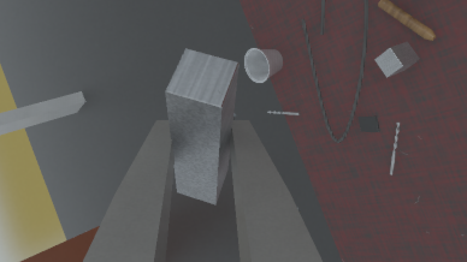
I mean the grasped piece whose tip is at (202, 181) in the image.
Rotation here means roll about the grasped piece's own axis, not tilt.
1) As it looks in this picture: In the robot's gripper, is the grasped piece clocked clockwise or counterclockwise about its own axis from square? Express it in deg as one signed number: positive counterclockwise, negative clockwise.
-19
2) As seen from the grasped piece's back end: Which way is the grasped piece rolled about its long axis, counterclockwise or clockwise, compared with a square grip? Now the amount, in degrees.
19 deg clockwise
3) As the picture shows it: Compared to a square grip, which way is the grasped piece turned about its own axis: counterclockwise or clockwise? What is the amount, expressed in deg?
19 deg clockwise
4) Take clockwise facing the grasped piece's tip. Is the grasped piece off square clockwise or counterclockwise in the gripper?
counterclockwise
